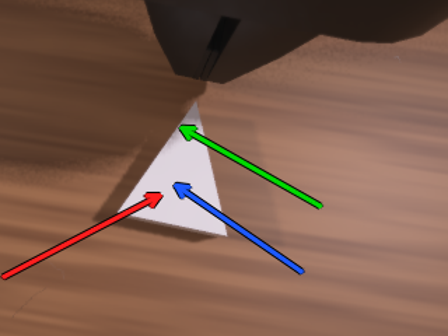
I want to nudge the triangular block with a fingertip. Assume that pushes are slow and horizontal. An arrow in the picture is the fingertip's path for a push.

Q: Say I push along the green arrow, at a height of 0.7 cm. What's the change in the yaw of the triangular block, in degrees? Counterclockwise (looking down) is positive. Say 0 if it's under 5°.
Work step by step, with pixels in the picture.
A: The push goes from (319, 205) to (182, 127).
In the picture, it goes mostly left.
The center of mass is at (177, 185).
The push's line passes above the center of mass.
Pushing left, above the center of mass, turns it counterclockwise.
Answer: 38
